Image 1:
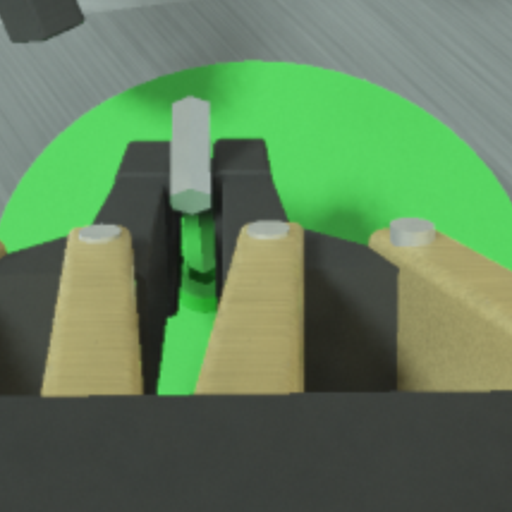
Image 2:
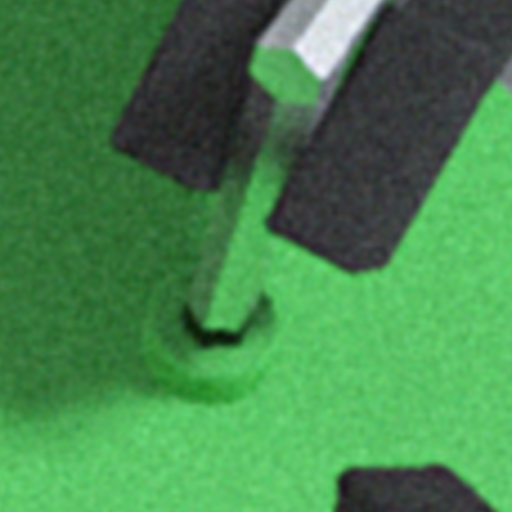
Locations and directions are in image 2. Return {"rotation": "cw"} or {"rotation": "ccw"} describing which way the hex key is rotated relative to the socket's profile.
{"rotation": "cw"}
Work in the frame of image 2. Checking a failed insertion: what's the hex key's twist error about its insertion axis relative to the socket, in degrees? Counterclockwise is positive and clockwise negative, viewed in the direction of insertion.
-7°
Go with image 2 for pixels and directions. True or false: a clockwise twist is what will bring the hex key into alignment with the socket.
False
